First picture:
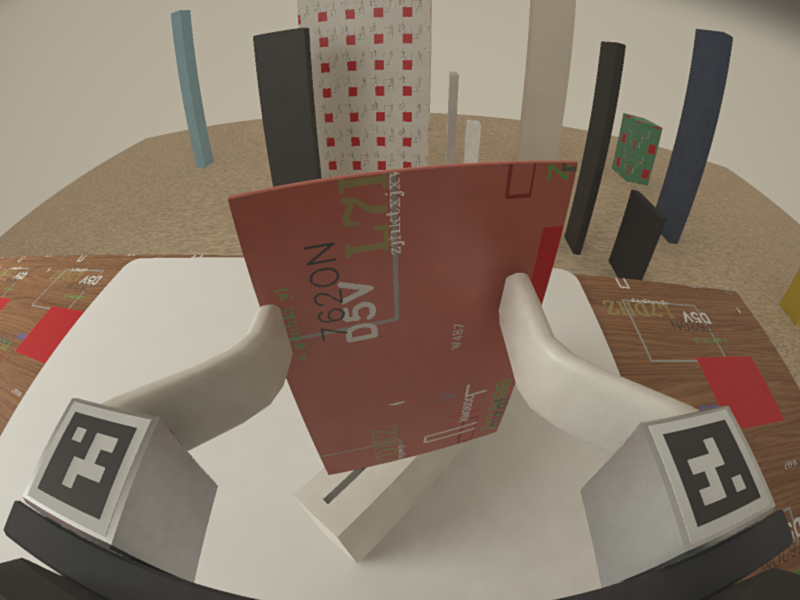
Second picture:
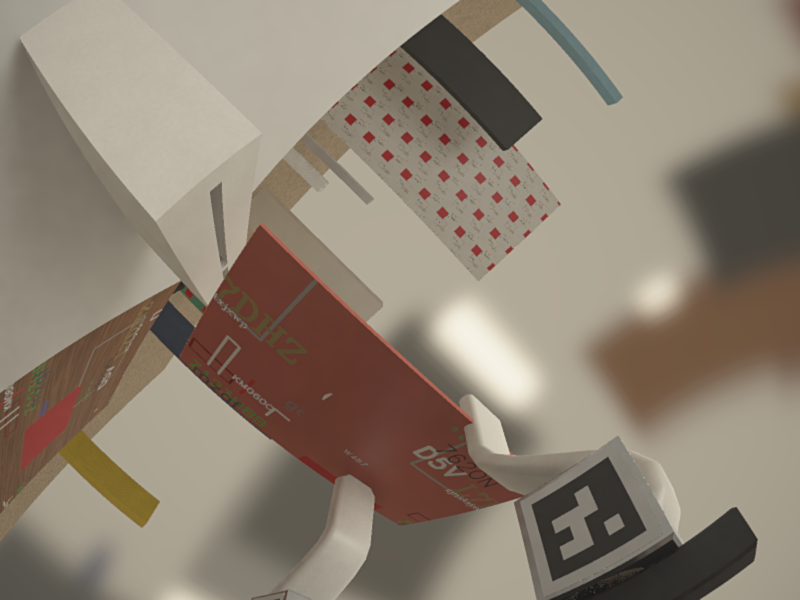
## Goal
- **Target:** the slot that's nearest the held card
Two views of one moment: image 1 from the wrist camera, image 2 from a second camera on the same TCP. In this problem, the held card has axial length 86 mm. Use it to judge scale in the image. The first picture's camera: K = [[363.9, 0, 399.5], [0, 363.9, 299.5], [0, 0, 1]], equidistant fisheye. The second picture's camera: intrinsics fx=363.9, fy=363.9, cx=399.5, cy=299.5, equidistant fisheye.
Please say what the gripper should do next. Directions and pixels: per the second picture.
Roll the held card 34° counterclockwise, as seen from its back end. Shift the held card 12 mm up in the image and 1 mm away from the camera. Then push it straight in.
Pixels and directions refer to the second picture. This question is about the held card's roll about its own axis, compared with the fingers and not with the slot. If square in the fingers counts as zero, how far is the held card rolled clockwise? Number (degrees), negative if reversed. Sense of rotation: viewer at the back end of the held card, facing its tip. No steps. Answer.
-16
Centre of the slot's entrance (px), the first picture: (384, 445)
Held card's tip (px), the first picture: (415, 454)
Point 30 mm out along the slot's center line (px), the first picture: (380, 395)
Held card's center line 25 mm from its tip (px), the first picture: (417, 412)
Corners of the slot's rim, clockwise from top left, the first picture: (322, 499), (431, 392), (437, 395), (327, 504)
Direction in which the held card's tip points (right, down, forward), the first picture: [0.01, 0.76, 0.65]
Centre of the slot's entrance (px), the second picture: (221, 239)
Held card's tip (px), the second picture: (207, 305)
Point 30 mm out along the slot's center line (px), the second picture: (315, 331)
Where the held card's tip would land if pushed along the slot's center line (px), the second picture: (182, 279)
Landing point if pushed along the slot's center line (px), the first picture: (414, 465)
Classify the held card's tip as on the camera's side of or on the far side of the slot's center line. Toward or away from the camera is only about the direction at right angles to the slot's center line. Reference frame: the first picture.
Camera's side
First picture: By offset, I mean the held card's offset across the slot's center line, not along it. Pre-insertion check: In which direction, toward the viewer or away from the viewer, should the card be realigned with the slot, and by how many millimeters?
Away from the viewer, 8 mm
